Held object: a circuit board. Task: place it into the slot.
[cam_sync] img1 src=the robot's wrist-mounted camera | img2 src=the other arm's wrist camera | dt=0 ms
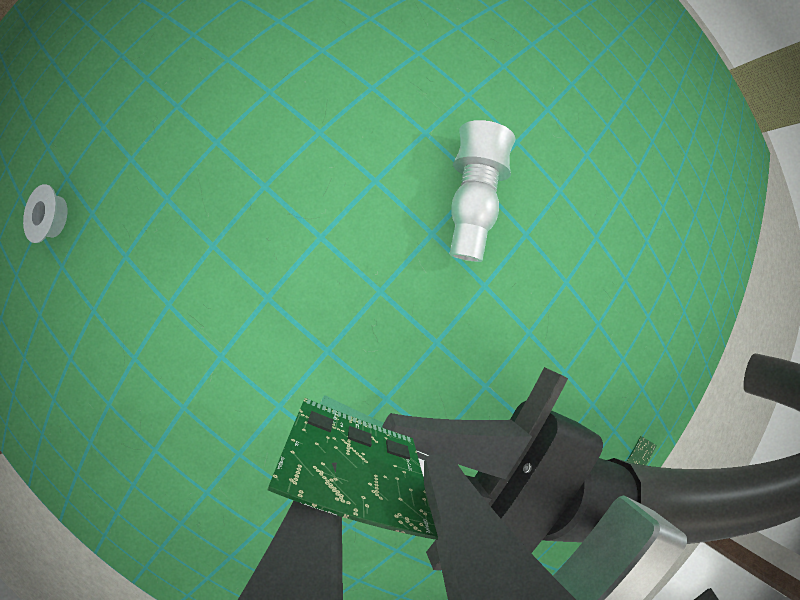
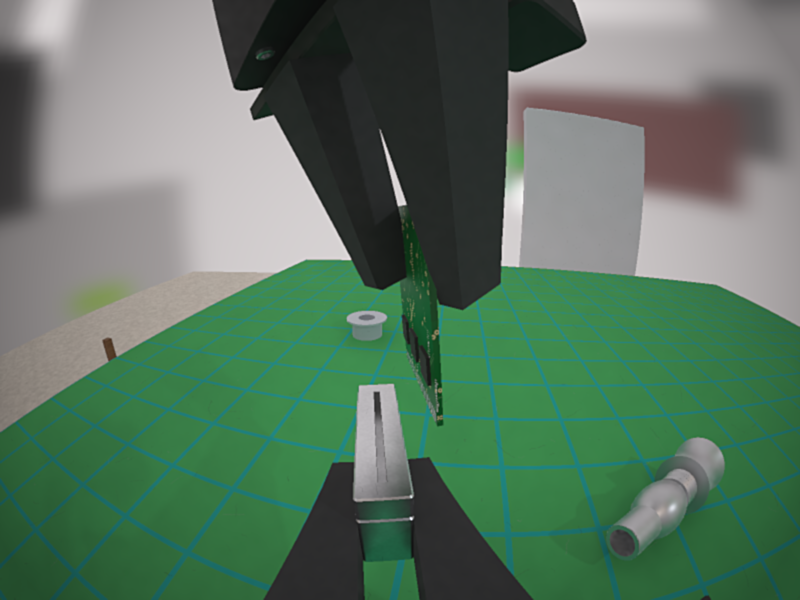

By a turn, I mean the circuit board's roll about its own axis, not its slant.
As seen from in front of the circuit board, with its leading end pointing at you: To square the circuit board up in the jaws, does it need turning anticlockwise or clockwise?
clockwise
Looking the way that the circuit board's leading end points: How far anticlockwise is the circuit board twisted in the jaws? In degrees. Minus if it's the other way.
-27
